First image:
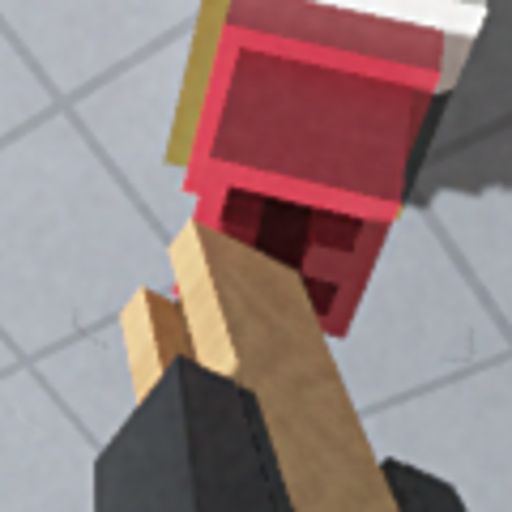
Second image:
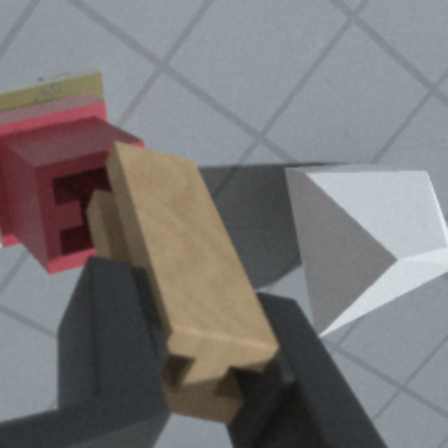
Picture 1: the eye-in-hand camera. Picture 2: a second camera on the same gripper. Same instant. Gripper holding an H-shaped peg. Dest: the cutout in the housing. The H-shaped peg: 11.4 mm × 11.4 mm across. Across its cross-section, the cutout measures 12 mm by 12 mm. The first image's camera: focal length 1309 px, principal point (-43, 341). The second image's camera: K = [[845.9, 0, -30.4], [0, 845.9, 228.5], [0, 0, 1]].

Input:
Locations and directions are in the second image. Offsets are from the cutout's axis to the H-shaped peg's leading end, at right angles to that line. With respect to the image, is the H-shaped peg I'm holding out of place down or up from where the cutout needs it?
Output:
up
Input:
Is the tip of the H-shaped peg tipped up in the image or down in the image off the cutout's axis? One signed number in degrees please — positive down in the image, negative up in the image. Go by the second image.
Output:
-15
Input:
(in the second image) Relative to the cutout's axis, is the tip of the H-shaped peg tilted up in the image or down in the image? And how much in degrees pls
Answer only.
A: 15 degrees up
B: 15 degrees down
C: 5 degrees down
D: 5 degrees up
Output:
A
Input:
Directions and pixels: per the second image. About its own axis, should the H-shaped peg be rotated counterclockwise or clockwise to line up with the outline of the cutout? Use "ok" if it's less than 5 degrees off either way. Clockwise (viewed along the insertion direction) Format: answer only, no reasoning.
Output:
Counterclockwise
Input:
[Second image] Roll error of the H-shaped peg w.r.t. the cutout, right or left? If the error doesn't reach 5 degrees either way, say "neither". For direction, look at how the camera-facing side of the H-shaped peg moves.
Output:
Right
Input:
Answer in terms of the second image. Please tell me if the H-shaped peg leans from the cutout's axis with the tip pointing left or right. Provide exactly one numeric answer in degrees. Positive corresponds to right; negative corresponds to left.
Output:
13
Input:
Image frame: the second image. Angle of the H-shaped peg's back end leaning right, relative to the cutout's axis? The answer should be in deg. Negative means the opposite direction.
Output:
-13
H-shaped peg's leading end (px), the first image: (207, 291)
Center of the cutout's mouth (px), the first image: (279, 252)
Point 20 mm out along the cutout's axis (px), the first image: (248, 409)
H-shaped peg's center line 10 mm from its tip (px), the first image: (225, 353)
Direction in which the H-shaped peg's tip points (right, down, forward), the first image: [0.00, -0.55, 0.83]
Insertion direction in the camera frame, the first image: [0.29, -0.67, 0.68]
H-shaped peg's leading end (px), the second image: (138, 184)
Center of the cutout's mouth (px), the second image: (96, 208)
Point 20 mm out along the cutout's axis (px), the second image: (158, 256)
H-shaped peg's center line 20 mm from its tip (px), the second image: (166, 269)
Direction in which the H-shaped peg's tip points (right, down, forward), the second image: [0.00, -0.55, 0.83]
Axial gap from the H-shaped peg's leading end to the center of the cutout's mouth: 4 mm
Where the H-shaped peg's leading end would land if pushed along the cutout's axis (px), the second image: (128, 177)
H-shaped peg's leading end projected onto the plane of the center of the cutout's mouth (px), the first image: (213, 266)
